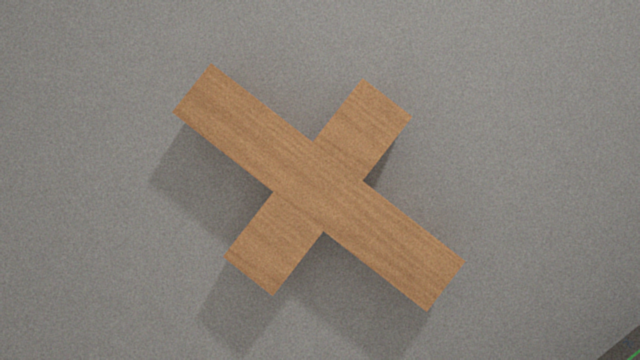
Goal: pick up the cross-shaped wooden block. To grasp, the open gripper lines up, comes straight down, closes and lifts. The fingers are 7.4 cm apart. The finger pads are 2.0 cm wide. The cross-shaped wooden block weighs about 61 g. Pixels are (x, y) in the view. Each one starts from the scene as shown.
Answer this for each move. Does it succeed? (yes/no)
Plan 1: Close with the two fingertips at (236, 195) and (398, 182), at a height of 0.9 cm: yes
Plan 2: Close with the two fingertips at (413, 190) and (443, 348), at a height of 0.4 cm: no
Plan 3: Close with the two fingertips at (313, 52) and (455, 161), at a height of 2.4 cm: no
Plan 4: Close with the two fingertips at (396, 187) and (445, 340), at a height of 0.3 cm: no
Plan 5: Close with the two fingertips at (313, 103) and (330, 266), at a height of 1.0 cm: yes
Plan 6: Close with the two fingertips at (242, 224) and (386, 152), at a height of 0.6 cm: no
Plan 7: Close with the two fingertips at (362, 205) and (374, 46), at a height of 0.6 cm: no
